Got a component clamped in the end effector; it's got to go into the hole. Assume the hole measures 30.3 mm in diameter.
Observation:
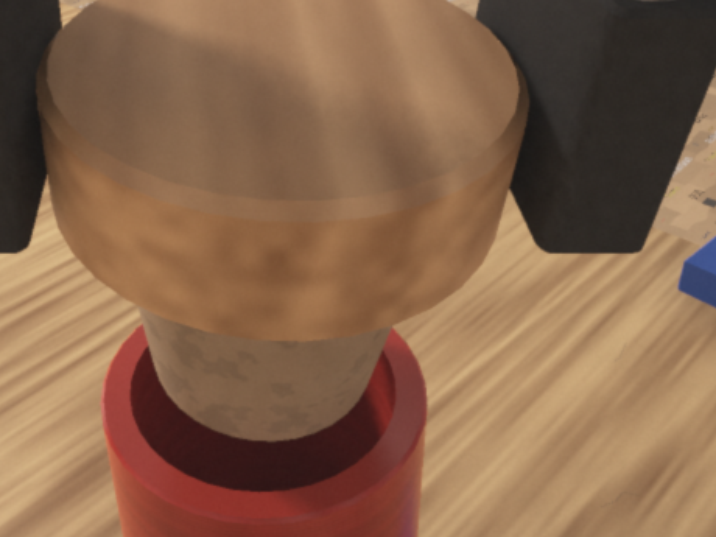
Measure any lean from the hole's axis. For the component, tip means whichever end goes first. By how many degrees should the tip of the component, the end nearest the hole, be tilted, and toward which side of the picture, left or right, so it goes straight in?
4° to the right
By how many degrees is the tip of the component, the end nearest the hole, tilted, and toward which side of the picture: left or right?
4° to the left
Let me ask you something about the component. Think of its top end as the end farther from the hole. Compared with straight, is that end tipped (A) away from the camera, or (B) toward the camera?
B
